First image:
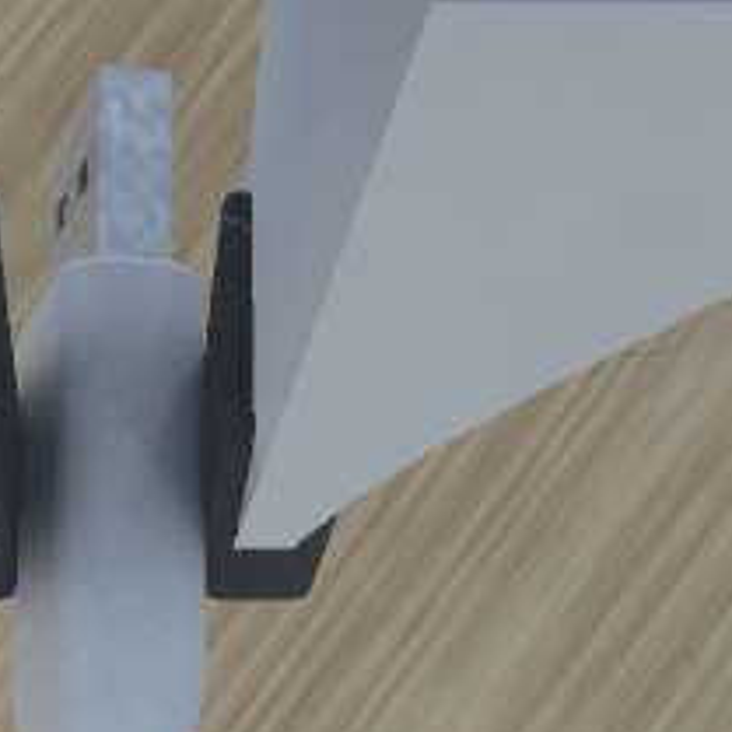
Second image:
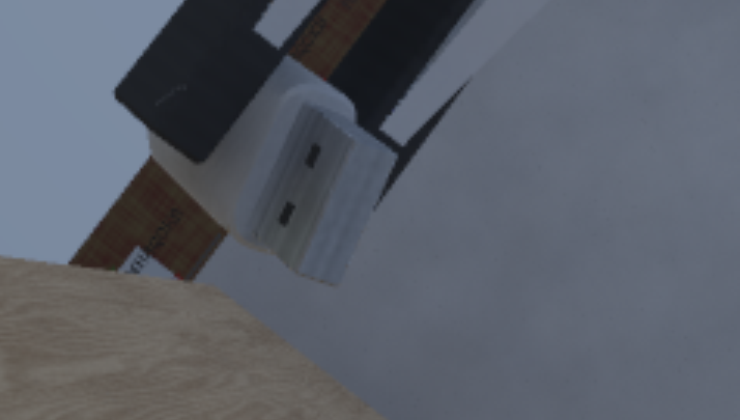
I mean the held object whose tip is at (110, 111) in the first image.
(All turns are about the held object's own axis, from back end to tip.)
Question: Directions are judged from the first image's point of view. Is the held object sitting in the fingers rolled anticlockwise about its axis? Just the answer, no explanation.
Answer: no
